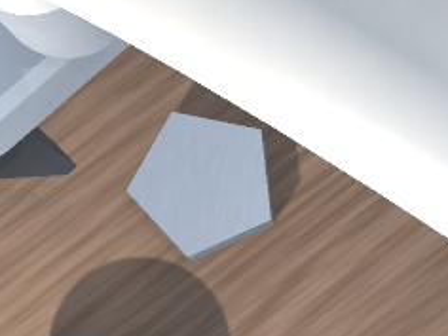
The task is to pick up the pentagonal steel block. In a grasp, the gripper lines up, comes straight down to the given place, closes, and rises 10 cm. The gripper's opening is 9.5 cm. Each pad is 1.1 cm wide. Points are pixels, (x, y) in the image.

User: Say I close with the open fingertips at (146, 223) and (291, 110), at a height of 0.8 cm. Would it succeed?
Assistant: Yes
